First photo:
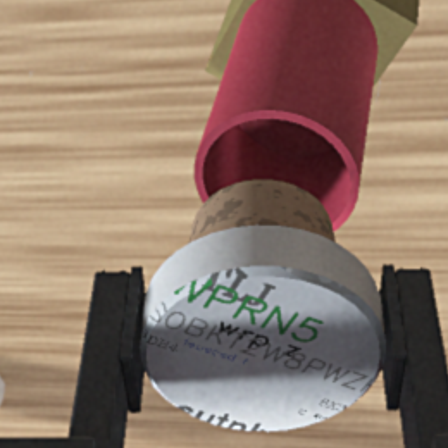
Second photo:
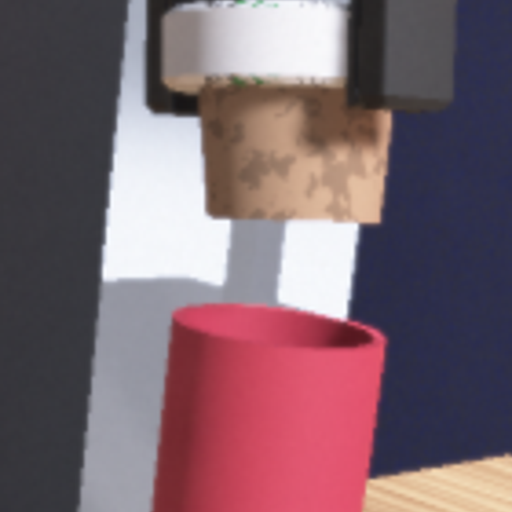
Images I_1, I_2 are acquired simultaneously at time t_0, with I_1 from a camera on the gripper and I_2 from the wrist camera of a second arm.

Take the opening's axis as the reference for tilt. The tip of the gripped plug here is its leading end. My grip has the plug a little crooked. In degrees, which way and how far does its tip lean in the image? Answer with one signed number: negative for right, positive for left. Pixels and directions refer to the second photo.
-5.4°
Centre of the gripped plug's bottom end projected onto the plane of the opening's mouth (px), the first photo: [274, 182]
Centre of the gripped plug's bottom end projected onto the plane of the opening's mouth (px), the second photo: [280, 326]
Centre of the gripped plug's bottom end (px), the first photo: [262, 236]
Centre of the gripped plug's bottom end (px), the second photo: [292, 220]
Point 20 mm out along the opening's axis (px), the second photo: [296, 183]
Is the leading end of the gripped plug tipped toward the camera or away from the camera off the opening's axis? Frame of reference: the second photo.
Toward
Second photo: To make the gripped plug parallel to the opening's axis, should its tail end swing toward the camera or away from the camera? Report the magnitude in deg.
7.4° toward
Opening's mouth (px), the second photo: [279, 326]
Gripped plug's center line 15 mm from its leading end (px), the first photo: [262, 300]
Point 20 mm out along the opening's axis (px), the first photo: [258, 257]
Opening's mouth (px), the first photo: [275, 182]
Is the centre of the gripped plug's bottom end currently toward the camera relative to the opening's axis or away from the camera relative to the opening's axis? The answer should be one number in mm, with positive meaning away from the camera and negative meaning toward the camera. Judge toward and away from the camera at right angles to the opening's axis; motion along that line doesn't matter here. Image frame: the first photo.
0.0
